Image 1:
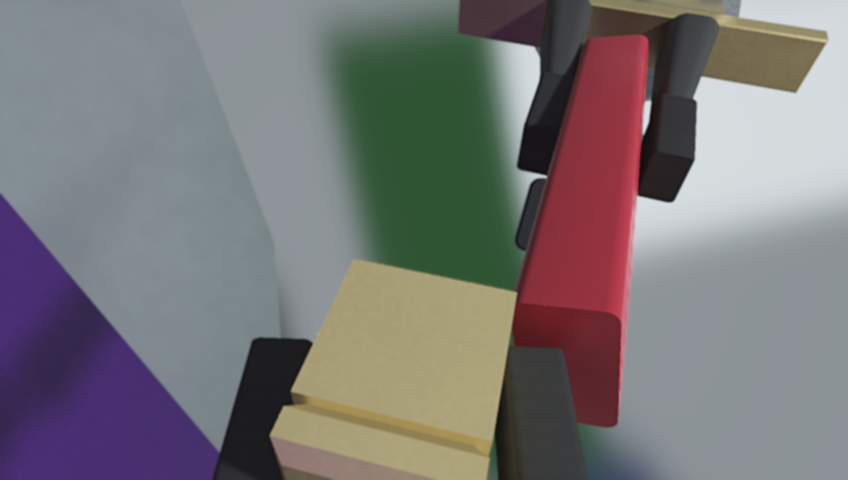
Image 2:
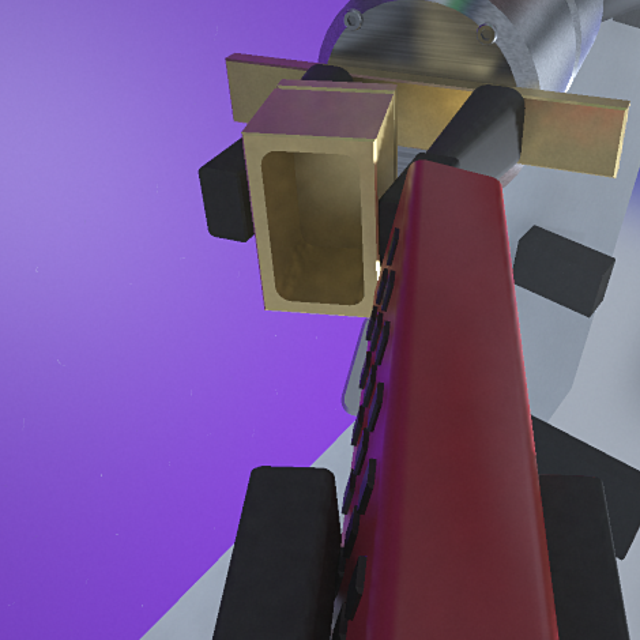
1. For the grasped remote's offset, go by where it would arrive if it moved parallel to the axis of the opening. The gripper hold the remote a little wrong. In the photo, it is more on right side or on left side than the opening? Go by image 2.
Right side
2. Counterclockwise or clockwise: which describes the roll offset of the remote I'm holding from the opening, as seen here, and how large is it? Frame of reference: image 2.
Clockwise, 14°.
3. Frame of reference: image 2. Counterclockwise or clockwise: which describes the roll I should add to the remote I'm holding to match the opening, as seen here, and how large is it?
Counterclockwise, 14°.
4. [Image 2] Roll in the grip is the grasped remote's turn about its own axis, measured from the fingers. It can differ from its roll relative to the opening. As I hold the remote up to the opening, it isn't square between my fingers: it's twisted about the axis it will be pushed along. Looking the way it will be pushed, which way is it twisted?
Clockwise
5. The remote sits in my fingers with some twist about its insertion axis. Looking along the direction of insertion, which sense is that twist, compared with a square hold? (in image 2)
Clockwise
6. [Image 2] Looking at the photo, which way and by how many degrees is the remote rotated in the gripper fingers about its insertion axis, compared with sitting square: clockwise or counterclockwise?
clockwise, 14°
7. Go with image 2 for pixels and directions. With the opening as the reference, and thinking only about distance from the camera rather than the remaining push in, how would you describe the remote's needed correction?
Further from the camera
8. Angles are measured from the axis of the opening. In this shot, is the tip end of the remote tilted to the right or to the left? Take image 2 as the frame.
It's tilted to the left.
